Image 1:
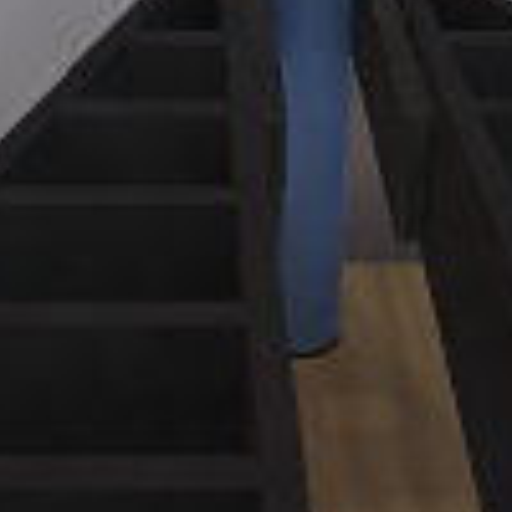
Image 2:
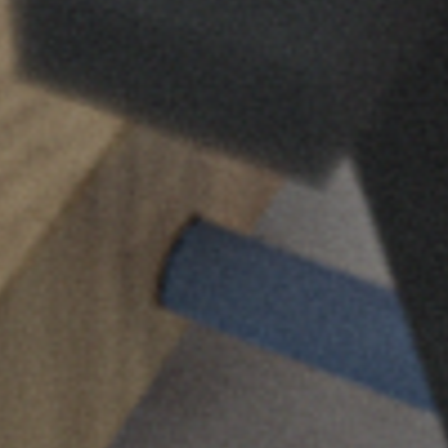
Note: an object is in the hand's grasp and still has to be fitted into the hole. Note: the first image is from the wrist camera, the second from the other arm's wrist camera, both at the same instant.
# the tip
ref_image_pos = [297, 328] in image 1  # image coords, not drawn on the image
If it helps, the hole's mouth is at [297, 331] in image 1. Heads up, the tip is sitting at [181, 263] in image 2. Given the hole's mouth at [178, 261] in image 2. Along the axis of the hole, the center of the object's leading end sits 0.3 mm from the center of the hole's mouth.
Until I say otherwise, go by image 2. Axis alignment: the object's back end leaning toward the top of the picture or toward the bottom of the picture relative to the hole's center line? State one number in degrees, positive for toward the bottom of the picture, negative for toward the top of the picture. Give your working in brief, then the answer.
Tip at [181, 263]
10 mm back along its center line: [292, 305]
If it were straight, that would be at [291, 309]
The difference has a component of 3.4 px toward the top of the picture
At about 12.35 px/mm, that's 3.4 / 12.35 = 0.3 mm
Its back end leans asin(0.3 / 10) = 2° that way, so its tip points toward the bottom of the picture
Answer: -2
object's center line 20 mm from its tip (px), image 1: [303, 149]
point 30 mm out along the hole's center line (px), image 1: [304, 50]
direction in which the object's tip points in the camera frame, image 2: [-0.86, -0.37, 0.34]
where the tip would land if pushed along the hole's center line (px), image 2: [178, 261]
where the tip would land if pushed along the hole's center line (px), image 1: [297, 331]
